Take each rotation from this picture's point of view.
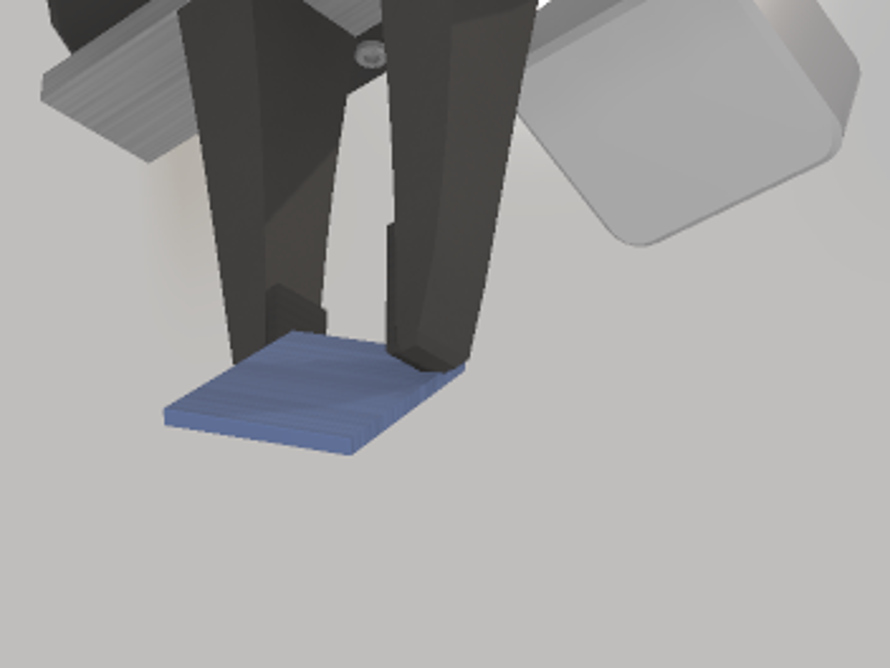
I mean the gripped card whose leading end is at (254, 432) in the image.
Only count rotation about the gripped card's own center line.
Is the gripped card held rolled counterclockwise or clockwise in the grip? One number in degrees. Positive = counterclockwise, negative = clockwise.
-31
